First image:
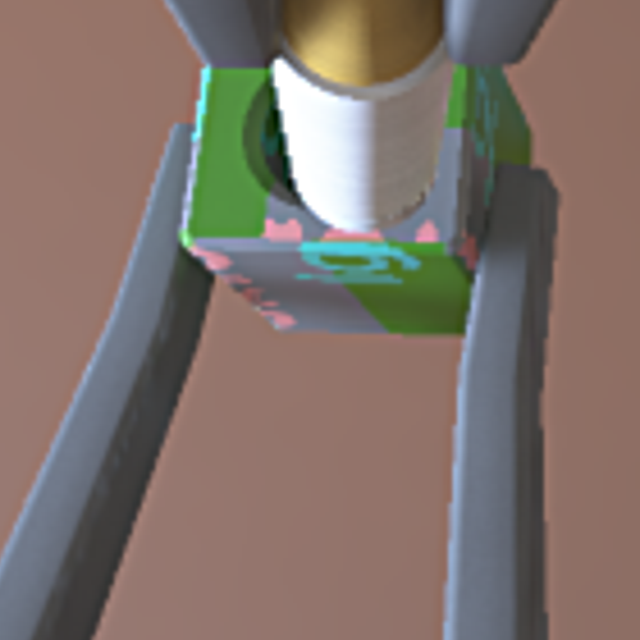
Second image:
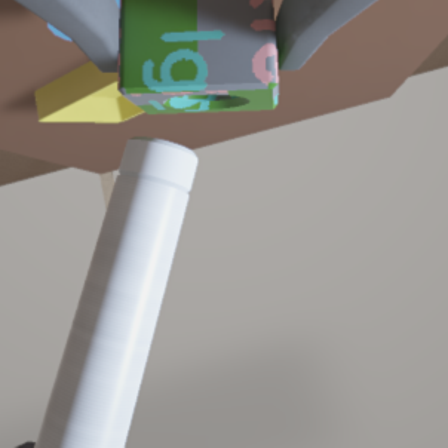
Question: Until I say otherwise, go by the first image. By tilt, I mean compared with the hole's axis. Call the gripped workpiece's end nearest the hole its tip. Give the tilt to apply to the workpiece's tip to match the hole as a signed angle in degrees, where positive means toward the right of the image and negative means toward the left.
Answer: +14°

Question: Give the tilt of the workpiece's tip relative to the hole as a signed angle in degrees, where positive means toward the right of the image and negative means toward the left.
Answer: -14°

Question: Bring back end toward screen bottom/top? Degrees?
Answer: Toward screen top, 8°

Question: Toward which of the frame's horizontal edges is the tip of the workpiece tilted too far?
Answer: Toward the top edge

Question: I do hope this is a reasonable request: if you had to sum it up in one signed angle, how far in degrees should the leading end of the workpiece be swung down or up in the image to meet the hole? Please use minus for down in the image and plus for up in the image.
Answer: -8°

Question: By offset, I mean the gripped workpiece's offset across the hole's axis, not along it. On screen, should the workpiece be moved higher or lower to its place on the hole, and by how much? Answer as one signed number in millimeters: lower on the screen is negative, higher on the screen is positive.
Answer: +8.9 mm

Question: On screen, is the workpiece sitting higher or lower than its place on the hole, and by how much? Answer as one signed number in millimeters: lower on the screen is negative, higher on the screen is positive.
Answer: -8.9 mm

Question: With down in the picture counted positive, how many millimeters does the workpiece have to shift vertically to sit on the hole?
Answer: -8.9 mm

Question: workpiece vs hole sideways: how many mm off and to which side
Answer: 7.9 mm, right
